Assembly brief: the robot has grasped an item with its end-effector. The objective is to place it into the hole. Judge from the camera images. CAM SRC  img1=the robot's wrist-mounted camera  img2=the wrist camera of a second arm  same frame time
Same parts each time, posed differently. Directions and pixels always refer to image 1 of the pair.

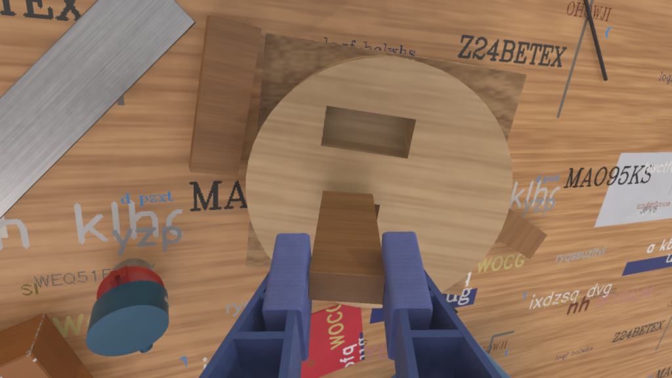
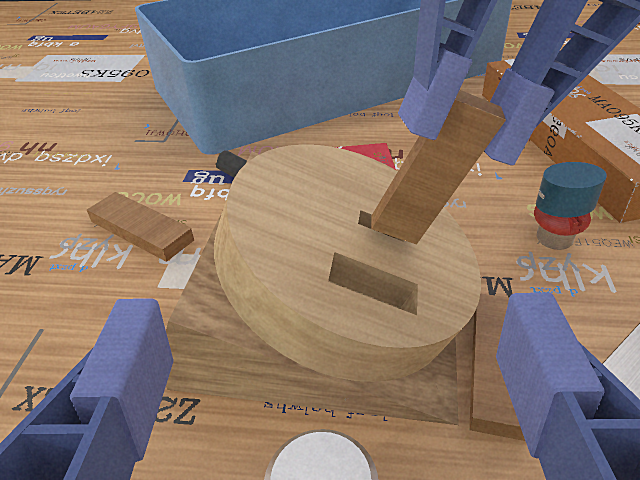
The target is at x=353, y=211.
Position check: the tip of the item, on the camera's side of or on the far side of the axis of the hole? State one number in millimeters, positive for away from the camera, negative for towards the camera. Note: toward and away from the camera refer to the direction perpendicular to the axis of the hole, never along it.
-6.1
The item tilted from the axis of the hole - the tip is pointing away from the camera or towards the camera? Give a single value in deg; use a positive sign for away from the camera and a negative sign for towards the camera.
0
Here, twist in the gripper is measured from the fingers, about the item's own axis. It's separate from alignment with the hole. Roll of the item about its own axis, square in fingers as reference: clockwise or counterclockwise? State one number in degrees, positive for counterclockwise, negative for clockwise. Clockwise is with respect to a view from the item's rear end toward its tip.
-5
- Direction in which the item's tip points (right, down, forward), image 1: [0.03, -0.34, 0.94]
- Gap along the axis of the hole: 4.5 mm

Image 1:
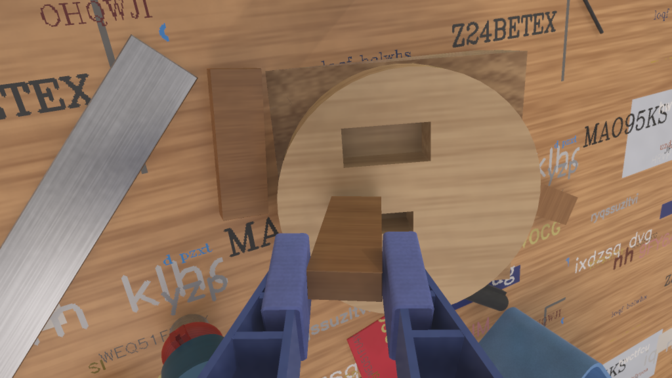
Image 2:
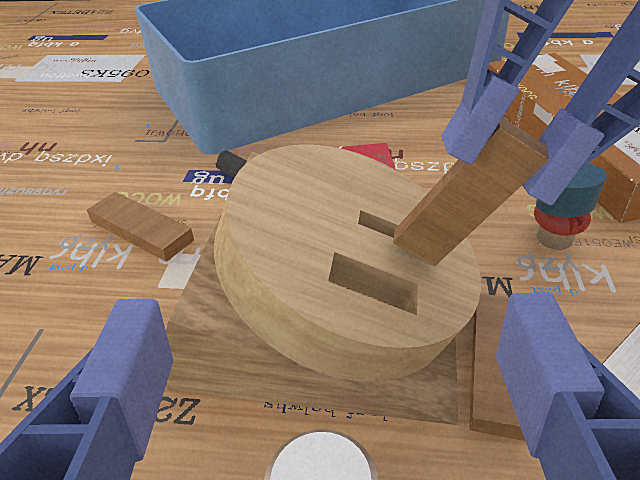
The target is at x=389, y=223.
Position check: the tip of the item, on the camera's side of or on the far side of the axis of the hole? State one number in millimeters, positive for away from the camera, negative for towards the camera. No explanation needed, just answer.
-13.2
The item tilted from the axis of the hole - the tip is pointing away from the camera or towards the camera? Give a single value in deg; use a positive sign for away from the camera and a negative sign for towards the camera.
4
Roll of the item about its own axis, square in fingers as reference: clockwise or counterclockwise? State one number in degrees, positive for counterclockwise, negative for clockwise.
0
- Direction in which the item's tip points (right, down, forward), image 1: [0.10, -0.30, 0.95]
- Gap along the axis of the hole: 3.8 mm

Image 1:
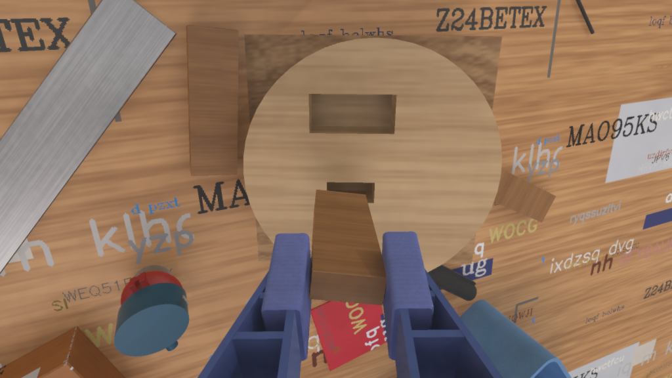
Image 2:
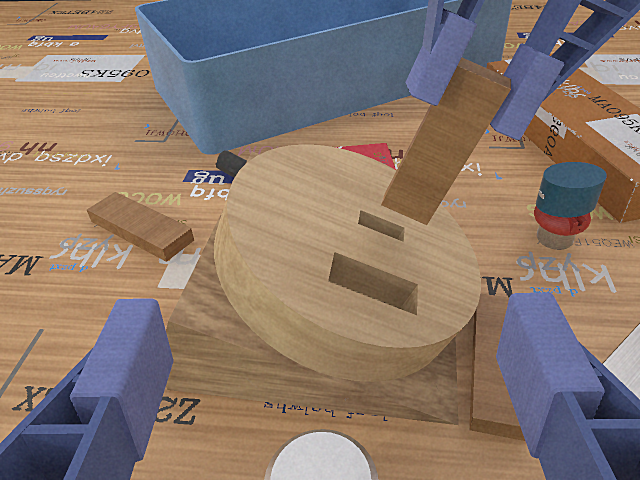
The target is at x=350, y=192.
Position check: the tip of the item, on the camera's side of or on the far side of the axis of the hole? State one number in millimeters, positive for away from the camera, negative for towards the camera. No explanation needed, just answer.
-0.8
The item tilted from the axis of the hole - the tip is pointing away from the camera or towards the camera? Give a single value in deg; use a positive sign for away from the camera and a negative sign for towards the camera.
0
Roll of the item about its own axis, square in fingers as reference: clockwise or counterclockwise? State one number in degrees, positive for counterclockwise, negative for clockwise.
-8
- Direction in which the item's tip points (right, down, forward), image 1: [-0.03, -0.34, 0.94]
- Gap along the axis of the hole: 12.6 mm

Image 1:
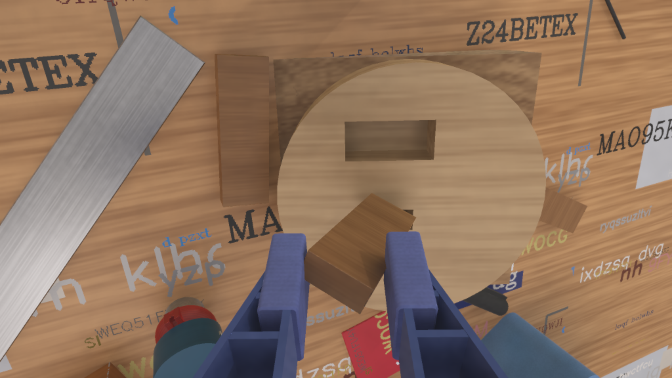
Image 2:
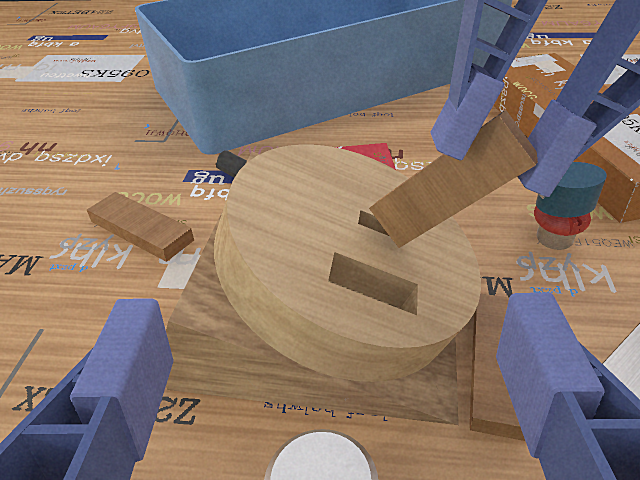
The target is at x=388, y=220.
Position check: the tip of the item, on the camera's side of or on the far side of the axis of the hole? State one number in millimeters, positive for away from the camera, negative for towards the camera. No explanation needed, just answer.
-5.5
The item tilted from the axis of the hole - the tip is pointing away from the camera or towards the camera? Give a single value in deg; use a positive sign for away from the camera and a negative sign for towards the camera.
11
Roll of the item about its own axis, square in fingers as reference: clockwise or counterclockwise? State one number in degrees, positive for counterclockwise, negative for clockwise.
-26
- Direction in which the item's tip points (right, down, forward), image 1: [0.35, -0.24, 0.91]
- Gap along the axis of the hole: 6.2 mm

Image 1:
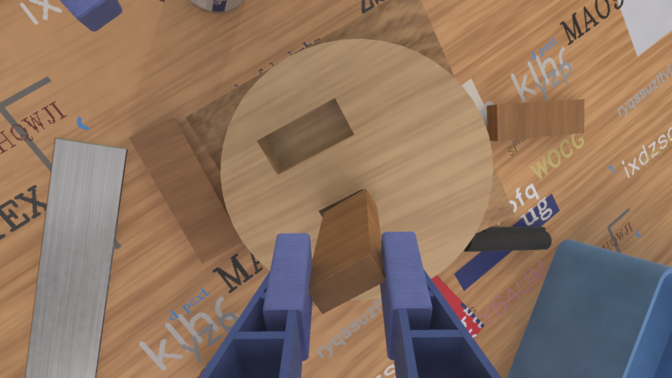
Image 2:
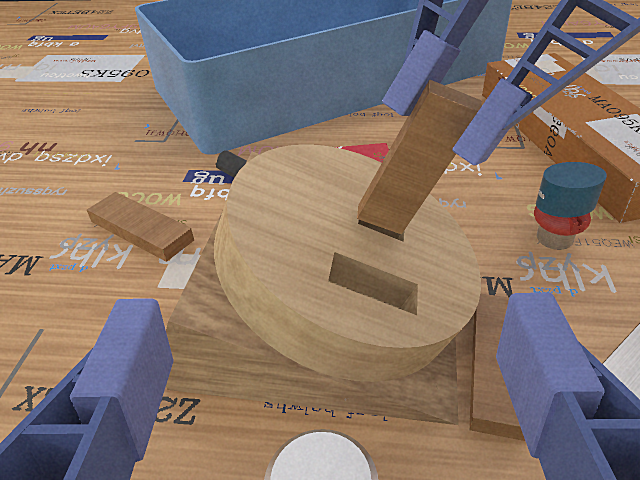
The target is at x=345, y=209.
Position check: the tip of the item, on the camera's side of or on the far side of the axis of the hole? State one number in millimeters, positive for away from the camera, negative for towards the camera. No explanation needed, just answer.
-1.1
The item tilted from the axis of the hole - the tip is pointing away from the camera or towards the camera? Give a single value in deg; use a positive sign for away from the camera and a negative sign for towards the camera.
2
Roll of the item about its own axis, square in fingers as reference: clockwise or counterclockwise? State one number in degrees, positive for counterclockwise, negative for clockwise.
31
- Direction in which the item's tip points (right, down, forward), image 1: [0.05, -0.27, 0.96]
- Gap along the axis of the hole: 2.5 mm
